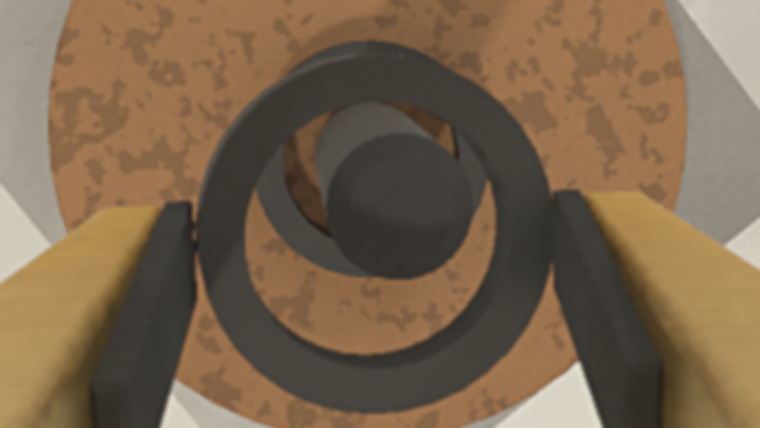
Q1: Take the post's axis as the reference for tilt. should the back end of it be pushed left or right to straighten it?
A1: left
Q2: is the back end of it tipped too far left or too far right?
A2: right
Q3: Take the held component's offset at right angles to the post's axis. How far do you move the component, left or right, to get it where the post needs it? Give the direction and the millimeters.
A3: 3.4 mm right
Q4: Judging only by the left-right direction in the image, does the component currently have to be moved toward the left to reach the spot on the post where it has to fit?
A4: No
